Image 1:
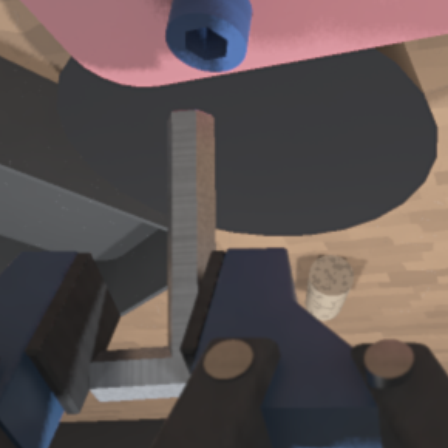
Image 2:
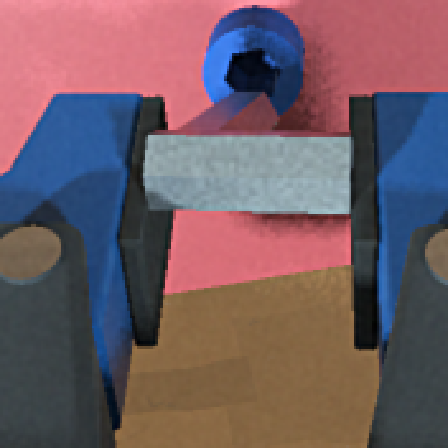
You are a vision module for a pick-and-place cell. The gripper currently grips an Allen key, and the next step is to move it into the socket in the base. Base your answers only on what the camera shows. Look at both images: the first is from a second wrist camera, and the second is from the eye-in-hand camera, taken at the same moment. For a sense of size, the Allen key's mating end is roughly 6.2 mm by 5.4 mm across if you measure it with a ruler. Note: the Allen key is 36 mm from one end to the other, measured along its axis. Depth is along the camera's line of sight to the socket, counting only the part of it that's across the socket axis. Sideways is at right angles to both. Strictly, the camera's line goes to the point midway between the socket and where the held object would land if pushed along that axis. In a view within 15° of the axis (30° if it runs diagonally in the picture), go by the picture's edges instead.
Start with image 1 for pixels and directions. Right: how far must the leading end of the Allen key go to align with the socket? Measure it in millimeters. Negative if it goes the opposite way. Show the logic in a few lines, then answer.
Tip at (190, 116), socket at (206, 44)
Gap along the axis ≈ 12.6 mm
Pushed straight in, it lands at (203, 46)
Its miss has a component of 2.4 px left
Scale that way ≈ 7.48 px/mm
Offset = 2.4 / 7.48 = 0.3 mm
Answer: 0.3
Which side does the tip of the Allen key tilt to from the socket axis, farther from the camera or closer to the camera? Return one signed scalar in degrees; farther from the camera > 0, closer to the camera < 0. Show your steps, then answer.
If it were straight, the Allen key would be seen about 53° from end-on
It's seen about 67° from end-on
Its back end leans 67 - 53 = 14° farther from the camera, so its tip points closer to the camera
Answer: -14
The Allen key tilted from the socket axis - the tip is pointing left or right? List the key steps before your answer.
Tip at (190, 116)
20 mm back along its center line: (191, 265)
If it were straight, that would be at (166, 250)
The difference has a component of 28.6 px right
At about 8.56 px/mm, that's 28.6 / 8.56 = 3.3 mm
Its back end leans asin(3.3 / 20) = 9° that way, so its tip points left
Answer: left
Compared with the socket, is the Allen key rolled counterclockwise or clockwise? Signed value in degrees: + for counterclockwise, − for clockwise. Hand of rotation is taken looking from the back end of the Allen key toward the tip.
-11
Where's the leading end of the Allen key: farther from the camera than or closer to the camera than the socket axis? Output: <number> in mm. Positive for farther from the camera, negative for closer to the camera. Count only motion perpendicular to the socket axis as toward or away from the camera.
0.5
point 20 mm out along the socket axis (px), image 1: (185, 161)
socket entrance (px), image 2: (252, 75)
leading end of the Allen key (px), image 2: (249, 118)
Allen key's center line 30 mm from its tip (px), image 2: (200, 163)
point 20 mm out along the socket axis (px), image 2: (239, 152)
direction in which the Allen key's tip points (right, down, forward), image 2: [0.15, 0.03, 0.99]
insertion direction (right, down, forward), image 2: [0.09, -0.26, 0.96]
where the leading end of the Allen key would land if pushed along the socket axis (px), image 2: (256, 72)
